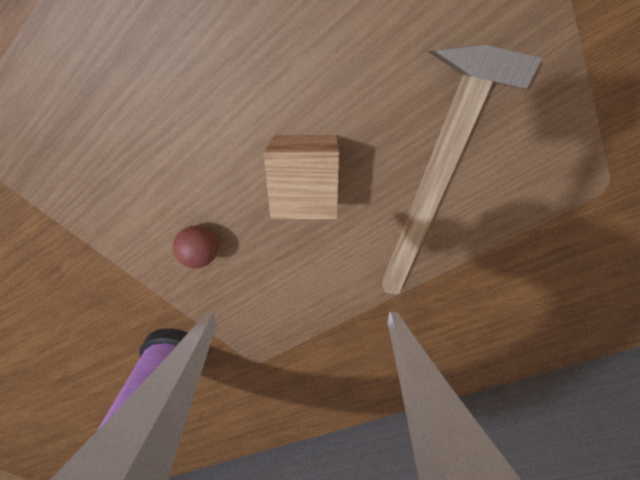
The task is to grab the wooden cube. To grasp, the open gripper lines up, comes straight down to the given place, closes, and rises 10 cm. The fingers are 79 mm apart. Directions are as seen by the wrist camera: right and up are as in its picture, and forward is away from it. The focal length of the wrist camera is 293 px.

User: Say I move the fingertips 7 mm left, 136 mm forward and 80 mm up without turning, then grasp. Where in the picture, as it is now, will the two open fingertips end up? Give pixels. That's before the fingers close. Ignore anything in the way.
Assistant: (260, 191) and (346, 190)

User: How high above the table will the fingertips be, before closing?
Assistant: 32 mm

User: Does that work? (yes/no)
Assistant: yes

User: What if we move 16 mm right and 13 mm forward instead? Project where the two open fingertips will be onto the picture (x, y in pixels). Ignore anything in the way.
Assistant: (256, 311) and (414, 310)

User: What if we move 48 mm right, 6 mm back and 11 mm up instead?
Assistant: (320, 297) and (502, 296)
